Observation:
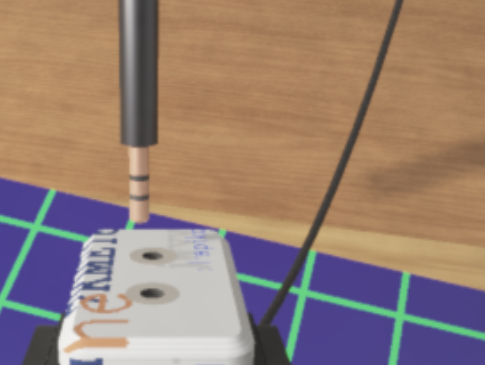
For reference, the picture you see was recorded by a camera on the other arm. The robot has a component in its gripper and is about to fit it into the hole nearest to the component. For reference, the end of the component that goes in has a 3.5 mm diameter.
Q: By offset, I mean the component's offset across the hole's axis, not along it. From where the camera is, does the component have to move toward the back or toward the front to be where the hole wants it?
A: front
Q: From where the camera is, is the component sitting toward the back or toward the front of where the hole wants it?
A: back
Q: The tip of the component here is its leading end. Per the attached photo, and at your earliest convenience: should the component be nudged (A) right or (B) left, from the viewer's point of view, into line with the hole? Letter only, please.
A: A
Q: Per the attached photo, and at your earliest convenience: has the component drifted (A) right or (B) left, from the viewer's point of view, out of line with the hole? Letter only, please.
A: B
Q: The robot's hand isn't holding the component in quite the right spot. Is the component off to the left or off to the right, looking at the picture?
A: It's off to the left.
